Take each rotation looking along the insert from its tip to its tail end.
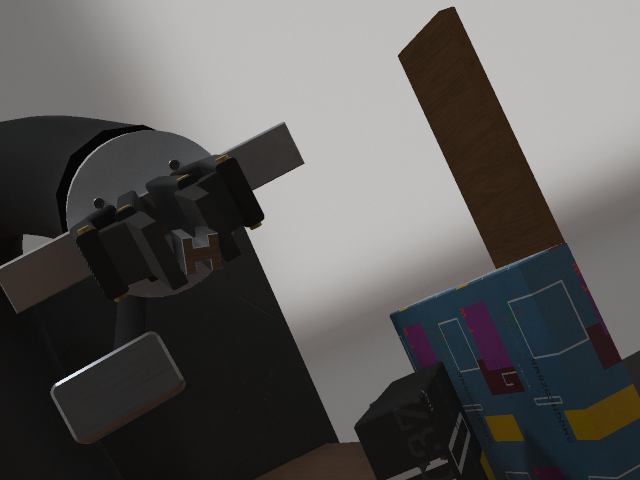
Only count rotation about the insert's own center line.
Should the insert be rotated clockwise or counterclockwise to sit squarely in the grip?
counterclockwise

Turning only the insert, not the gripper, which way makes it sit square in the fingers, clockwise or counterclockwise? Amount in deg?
19 degrees counterclockwise
